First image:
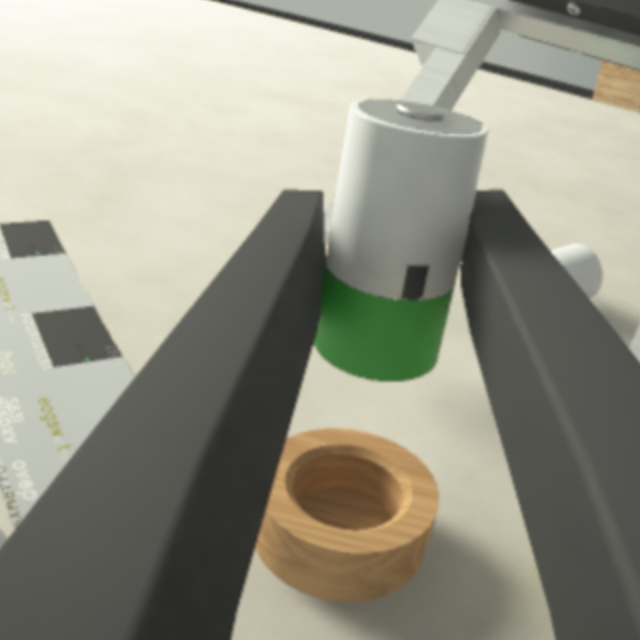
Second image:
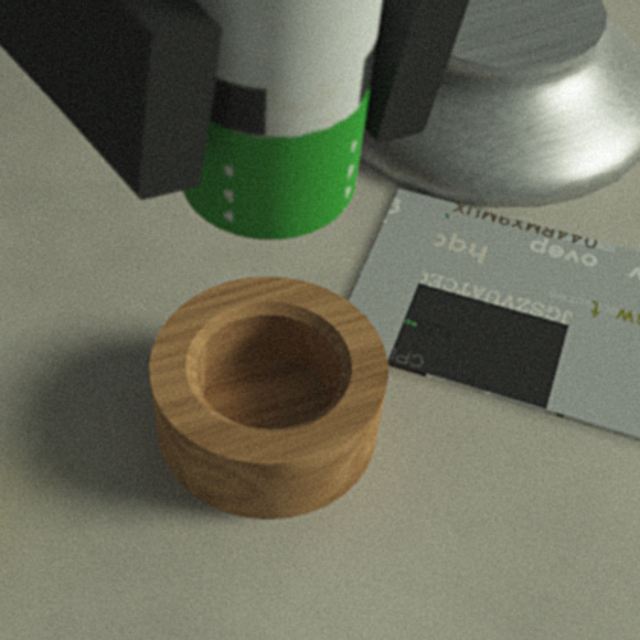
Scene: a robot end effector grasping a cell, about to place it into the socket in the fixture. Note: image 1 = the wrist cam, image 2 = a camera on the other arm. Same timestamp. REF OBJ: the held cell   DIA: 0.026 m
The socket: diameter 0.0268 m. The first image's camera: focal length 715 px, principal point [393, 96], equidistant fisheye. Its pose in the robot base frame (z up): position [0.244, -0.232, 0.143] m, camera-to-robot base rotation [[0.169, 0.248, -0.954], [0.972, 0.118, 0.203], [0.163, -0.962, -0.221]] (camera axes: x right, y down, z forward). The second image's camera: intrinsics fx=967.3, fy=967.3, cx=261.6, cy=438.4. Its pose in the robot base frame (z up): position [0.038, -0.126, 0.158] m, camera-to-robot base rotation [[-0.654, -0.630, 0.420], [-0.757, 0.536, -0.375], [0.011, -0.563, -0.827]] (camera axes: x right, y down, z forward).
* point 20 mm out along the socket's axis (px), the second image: [271, 287]
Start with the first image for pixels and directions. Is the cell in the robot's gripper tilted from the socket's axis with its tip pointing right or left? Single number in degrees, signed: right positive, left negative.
0
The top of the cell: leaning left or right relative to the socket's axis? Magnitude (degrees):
0°
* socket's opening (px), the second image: [269, 363]
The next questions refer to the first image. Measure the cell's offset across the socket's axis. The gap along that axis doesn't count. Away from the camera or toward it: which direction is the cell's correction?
Away from the camera.
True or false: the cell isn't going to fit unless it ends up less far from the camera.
False
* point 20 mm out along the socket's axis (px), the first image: [360, 423]
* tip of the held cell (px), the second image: [267, 177]
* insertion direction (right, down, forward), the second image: [-0.01, 0.56, 0.83]
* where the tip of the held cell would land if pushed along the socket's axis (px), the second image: [264, 357]
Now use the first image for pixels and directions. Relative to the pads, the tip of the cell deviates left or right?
left
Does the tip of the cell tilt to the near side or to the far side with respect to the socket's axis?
near side
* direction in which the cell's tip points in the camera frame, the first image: [-0.17, 0.97, 0.18]
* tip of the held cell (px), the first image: [375, 348]
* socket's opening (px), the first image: [348, 485]
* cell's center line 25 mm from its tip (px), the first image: [396, 239]
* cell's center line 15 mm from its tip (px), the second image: [271, 92]
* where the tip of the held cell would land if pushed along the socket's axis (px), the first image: [348, 490]
